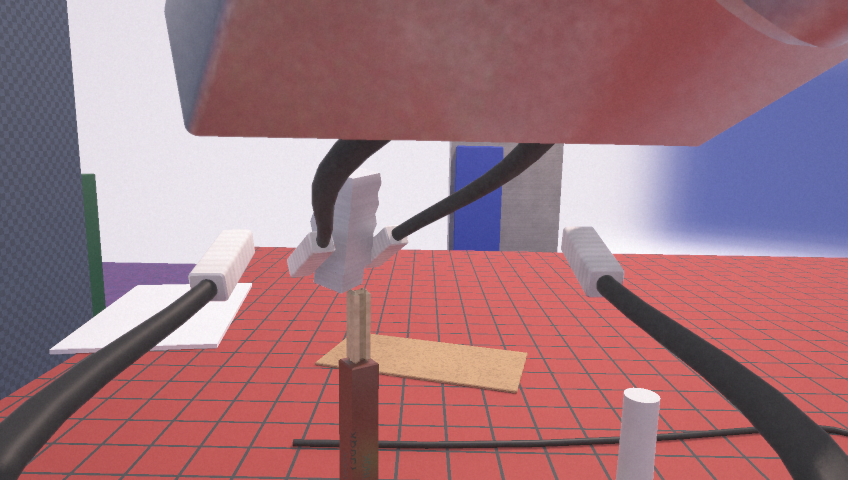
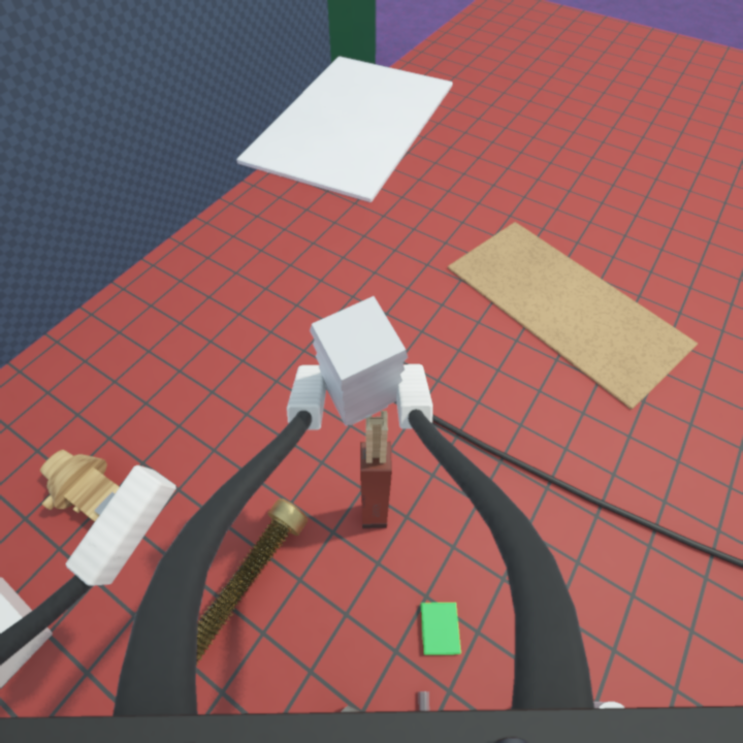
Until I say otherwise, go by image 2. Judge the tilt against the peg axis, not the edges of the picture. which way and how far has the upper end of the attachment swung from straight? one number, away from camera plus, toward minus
-11°
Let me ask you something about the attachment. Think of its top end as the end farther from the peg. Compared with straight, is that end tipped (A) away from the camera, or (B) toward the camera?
B
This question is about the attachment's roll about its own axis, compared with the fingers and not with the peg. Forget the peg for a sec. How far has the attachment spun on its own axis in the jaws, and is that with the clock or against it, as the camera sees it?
27 degrees against the clock
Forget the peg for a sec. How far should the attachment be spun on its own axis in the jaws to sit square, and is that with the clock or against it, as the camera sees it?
27 degrees with the clock
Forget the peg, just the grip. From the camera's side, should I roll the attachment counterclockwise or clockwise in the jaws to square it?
clockwise
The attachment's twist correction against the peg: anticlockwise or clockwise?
The twist correction is clockwise.
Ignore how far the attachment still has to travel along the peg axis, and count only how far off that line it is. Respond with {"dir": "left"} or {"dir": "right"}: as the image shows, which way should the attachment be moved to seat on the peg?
{"dir": "right"}
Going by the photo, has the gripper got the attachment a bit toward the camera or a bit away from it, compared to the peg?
A bit away from the camera, 7 mm.
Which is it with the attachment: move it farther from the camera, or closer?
Move it closer to the camera, 7 mm.
